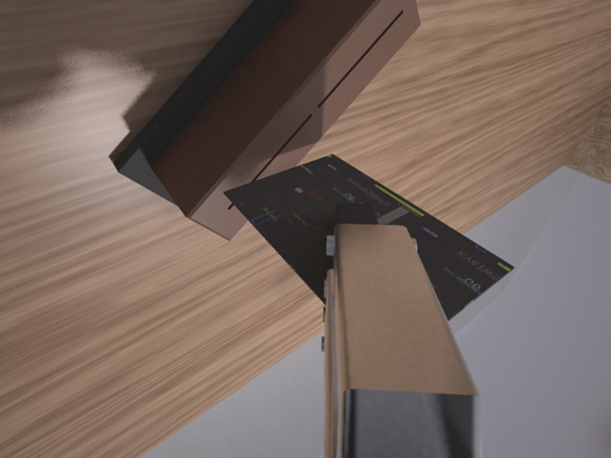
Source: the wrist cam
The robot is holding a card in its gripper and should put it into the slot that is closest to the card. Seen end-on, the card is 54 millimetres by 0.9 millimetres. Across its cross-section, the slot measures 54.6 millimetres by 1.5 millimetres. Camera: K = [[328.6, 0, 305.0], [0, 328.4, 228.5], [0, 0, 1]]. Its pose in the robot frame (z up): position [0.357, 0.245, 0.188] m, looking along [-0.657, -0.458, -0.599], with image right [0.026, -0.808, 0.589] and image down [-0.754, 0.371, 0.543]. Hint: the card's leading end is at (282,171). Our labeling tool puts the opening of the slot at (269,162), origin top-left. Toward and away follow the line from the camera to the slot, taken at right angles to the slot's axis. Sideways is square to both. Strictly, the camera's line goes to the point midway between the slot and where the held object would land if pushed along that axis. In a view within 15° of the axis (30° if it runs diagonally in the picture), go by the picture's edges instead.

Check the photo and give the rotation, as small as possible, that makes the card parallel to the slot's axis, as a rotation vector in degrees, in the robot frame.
[1, -1, 0]
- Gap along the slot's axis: 8.0 mm

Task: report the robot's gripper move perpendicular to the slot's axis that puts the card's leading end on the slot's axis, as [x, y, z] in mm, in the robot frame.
[1.2, 1.3, 0.0]
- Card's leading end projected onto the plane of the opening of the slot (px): (272,163)

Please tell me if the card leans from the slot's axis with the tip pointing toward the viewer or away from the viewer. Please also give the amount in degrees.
Away, 1 deg

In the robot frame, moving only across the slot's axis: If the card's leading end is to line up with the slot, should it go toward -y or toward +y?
+y
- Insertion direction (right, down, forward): [-0.59, -0.54, 0.60]

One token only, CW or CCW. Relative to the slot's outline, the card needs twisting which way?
CCW
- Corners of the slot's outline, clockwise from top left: (309,114), (311,117), (230,208), (228,207)

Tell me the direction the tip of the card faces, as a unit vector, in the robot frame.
[-0.02, -0.01, -1.00]

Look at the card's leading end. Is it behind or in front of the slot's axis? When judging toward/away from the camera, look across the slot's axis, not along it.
Behind

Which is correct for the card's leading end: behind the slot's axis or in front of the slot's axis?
Behind

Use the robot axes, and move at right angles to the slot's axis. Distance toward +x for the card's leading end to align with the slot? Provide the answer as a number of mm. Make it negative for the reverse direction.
1.2
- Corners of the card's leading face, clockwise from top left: (226,190), (330,154), (329,156), (226,192)
